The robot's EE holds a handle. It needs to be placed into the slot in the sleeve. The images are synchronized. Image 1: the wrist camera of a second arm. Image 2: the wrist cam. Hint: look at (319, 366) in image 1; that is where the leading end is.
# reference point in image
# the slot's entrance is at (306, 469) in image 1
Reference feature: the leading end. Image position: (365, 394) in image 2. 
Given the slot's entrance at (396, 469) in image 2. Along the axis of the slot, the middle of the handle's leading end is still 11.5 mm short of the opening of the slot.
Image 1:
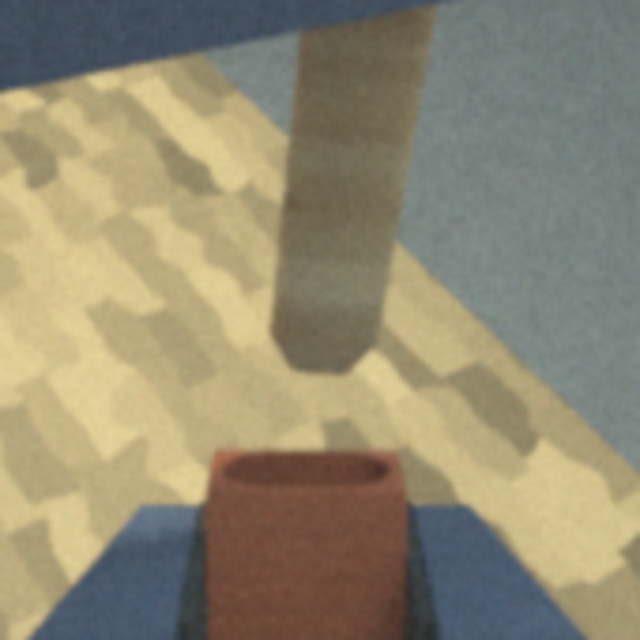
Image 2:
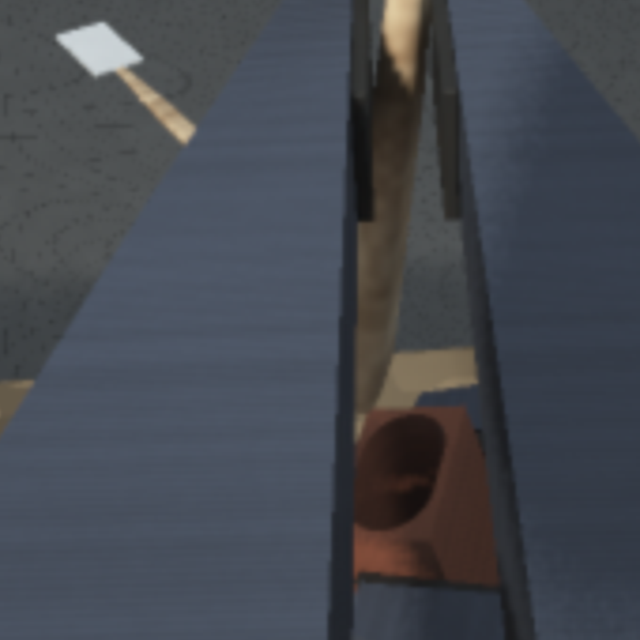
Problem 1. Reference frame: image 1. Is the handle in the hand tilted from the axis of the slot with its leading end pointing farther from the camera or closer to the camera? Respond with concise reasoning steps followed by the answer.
If it were straight, the handle would be seen about 77° from end-on
It's seen about 54° from end-on
Its rear end leans 77 - 54 = 23° closer to the camera, so its leading end points farther from the camera
Final answer: farther
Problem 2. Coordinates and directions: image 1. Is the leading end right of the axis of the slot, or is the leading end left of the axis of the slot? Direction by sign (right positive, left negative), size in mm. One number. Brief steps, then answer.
Leading end at (319, 366), slot at (306, 469)
Gap along the axis ≈ 11.5 mm
Pushed straight in, it lands at (319, 466)
Its miss has a component of 12.9 px right
Scale that way ≈ 8.96 px/mm
Offset = 12.9 / 8.96 = 1.4 mm
Final answer: 1.4
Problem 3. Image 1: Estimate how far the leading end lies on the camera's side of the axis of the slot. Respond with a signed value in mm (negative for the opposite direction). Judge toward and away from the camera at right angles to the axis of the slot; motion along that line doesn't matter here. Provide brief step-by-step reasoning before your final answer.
Image 1: leading end at (319, 366), slot at (306, 469)
Image 2: leading end at (365, 394), slot at (396, 469)
Let g be the gap along the axis, d the offset away from image 1's camera, and s the offset to the right in image 1
s ≈ 1.4 mm
In image 1 it looks 11.2 mm out along the axis: 0.95 g + 0.32 d = 11.2
In image 2 it looks 0.0 mm across the axis (right is positive): -0.84 d + 0.55 s = 0.0
Solving: g = 11.5 mm, d = 0.9 mm
Final answer: -0.9
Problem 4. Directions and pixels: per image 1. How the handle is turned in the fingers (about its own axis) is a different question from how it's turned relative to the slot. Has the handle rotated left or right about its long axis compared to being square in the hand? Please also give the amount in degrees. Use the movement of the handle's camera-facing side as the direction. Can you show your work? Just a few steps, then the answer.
Across its leading end, its midline runs from (287, 363) to (351, 368)
Square in the fingers, that would run from (288, 368) to (349, 363)
So it's rolled about 14° left
Final answer: left, 14°
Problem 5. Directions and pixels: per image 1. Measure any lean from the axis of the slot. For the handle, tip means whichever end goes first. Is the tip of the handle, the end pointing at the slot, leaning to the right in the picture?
No
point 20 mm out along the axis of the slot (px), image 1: (306, 289)
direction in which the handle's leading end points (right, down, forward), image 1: [-0.10, 0.75, 0.65]
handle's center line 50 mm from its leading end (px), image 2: (403, 50)
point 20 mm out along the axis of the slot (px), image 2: (348, 351)
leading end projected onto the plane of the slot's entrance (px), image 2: (393, 460)
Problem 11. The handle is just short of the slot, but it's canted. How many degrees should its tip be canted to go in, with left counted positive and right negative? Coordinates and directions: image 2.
-22°
